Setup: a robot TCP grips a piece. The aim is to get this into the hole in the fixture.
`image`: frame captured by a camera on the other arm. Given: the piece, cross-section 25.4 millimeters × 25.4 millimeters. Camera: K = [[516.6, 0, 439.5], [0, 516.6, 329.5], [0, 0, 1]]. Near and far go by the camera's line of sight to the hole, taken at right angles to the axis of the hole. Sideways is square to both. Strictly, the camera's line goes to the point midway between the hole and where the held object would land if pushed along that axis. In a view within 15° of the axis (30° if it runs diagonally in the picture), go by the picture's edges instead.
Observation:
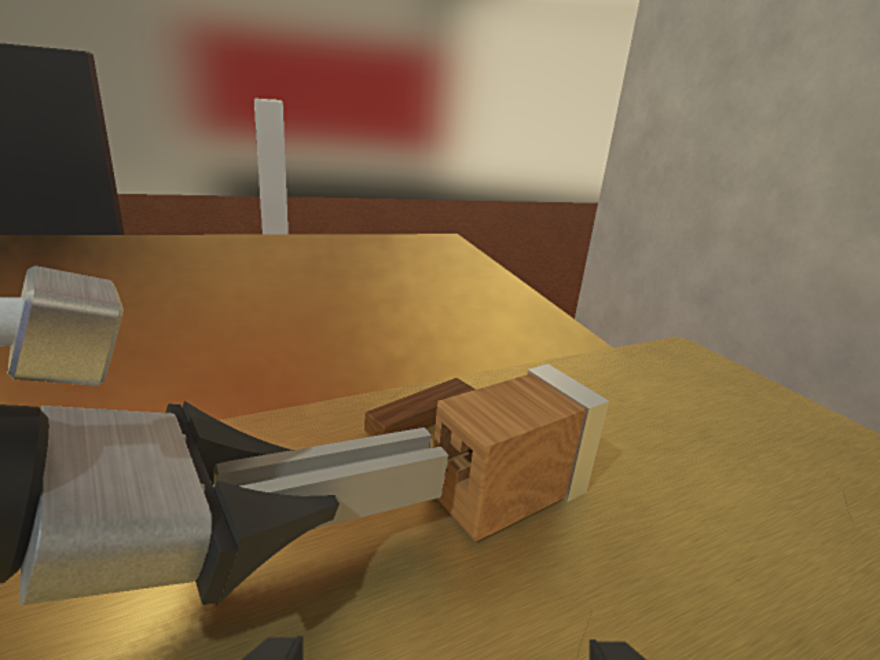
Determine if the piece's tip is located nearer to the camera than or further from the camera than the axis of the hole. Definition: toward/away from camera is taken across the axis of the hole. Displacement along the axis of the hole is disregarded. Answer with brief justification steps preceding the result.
Leading end at (434, 461), hole at (454, 457)
Gap along the axis ≈ 8.4 mm
Pushed straight in, it lands at (447, 456)
Its miss has a component of 5.7 px further from the camera
Scale that way ≈ 0.96 px/mm
Offset = 5.7 / 0.96 = 5.9 mm
=> further
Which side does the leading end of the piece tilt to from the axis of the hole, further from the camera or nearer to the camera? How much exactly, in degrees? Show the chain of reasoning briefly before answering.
If it were straight, the piece would be seen about 62° from end-on
It's seen about 63° from end-on
Its back end leans 63 - 62 = 1° further from the camera, so its leading end points nearer to the camera
=> nearer, 1°
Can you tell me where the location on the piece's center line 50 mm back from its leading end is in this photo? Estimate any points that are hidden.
(341, 480)
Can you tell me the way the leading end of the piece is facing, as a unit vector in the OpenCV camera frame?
[0.87, -0.06, 0.49]
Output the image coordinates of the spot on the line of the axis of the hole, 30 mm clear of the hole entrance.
(403, 476)
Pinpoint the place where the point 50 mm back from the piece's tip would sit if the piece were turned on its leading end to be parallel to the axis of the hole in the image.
(345, 494)
